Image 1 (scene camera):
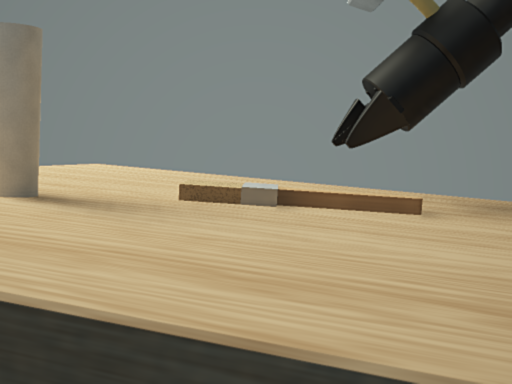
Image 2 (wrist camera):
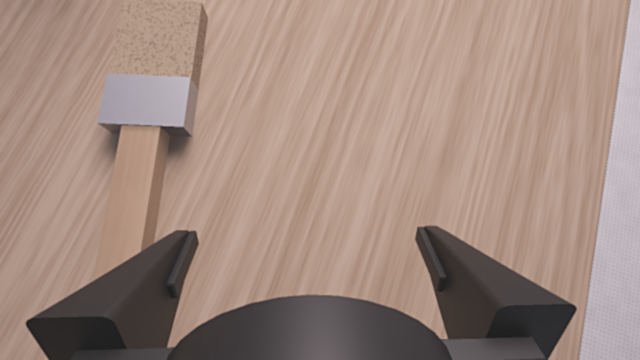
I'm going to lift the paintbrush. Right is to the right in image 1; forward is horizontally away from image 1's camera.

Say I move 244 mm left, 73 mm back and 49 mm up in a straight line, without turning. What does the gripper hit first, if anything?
The cylinder
